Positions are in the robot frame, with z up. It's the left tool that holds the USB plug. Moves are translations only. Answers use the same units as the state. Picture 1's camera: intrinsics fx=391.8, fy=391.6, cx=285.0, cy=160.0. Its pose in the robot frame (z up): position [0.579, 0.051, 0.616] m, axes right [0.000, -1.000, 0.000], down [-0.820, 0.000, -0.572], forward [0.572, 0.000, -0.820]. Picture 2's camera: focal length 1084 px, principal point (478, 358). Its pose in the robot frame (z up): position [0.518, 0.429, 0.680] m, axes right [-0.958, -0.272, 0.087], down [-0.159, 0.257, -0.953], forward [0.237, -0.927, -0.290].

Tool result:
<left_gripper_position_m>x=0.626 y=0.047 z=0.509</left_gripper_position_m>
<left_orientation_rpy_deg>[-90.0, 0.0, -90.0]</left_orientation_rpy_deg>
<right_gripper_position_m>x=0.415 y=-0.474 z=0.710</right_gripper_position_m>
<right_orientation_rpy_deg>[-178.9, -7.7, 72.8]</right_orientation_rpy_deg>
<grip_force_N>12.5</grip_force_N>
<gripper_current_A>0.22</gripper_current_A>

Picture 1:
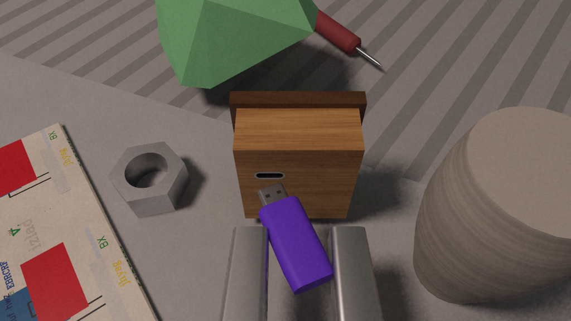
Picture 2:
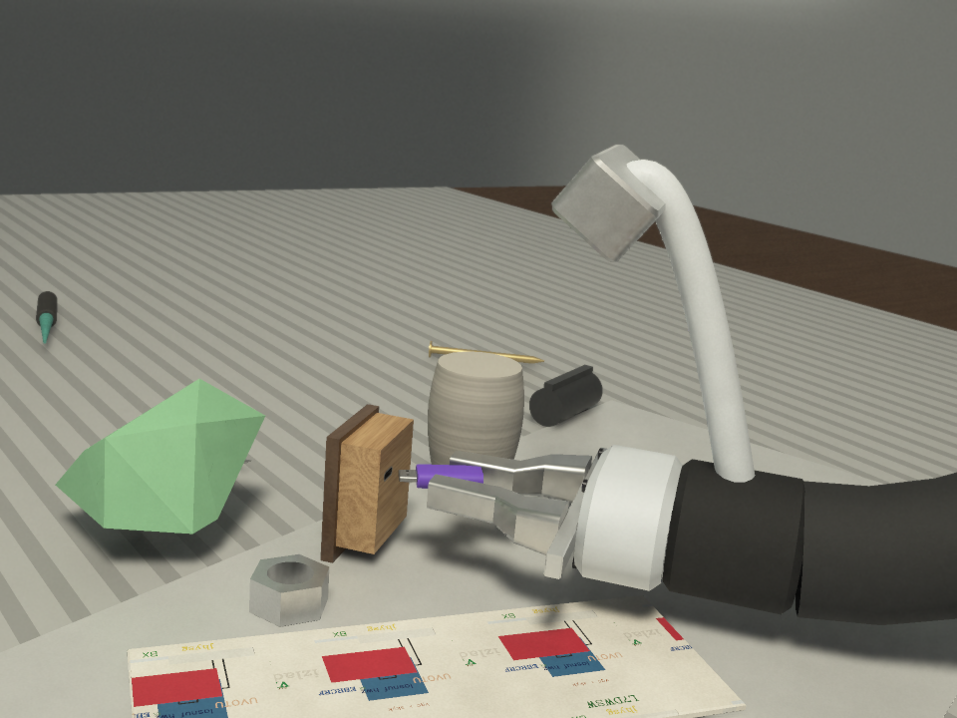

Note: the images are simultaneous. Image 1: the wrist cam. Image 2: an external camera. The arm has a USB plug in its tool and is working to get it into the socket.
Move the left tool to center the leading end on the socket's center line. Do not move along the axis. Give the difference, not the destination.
x=0.000 y=0.000 z=0.000
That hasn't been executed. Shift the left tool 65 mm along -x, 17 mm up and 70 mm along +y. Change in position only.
x=-0.065 y=0.070 z=0.017
